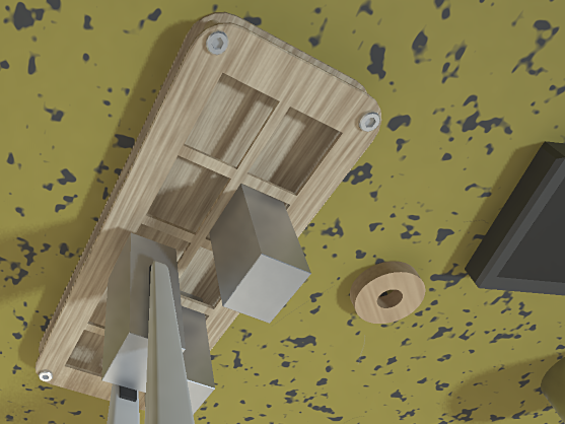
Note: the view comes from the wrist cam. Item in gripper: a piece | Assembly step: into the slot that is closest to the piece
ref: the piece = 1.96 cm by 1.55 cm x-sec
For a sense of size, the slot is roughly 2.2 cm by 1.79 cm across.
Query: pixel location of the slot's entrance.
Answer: [151, 258]
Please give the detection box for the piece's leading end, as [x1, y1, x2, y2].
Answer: [108, 232, 176, 292]
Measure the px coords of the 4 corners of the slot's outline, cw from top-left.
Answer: [141, 223], [191, 243], [161, 290], [114, 273]
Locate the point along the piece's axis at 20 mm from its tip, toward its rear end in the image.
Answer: [141, 304]
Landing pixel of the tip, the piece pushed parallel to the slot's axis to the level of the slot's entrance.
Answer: [141, 254]
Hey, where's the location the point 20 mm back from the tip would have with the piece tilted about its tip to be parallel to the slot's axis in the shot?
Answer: [141, 304]
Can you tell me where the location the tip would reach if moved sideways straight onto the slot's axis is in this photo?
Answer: [152, 267]
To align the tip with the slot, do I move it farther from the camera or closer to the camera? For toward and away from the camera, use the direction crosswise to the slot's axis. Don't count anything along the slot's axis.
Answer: Farther
